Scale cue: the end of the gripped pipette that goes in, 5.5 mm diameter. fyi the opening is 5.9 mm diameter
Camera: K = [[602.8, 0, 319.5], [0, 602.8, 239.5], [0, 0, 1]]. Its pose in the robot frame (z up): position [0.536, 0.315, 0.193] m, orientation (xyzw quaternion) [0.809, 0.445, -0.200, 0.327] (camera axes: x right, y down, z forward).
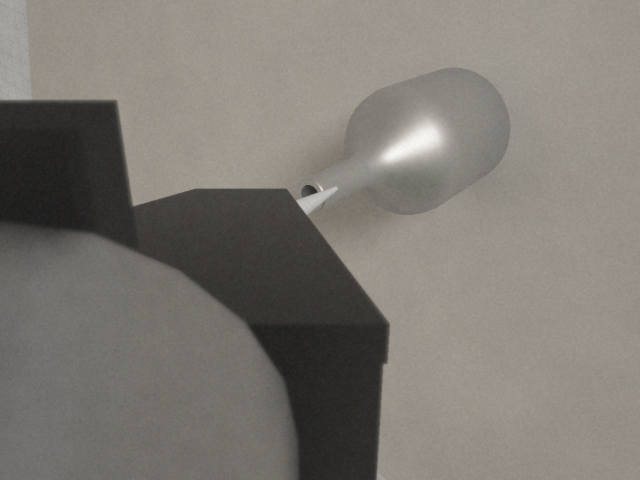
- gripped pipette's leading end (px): (335, 188)
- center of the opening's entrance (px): (310, 195)
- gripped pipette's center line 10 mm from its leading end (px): (312, 202)
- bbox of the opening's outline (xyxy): [301, 184, 319, 206]
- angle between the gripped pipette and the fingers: 34 deg
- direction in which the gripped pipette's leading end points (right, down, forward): [0.56, -0.37, 0.74]
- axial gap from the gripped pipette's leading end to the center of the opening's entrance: 2 mm

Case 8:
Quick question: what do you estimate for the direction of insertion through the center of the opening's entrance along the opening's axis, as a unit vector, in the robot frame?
[0.00, 0.00, -1.00]

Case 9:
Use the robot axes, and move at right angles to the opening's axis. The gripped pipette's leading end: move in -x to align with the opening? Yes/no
yes

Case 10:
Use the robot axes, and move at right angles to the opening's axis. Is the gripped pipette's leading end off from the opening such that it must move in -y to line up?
yes

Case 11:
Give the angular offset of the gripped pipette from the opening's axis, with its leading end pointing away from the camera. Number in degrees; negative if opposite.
3

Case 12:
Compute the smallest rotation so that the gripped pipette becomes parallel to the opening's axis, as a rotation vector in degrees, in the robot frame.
[3, -3, 0]

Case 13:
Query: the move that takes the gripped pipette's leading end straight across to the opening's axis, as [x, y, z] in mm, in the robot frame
[-2.8, -11.0, 0.0]

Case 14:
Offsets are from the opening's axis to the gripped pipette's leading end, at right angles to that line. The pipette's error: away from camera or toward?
Toward the camera.

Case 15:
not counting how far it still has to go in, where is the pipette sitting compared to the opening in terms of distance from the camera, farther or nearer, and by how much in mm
nearer, 11 mm
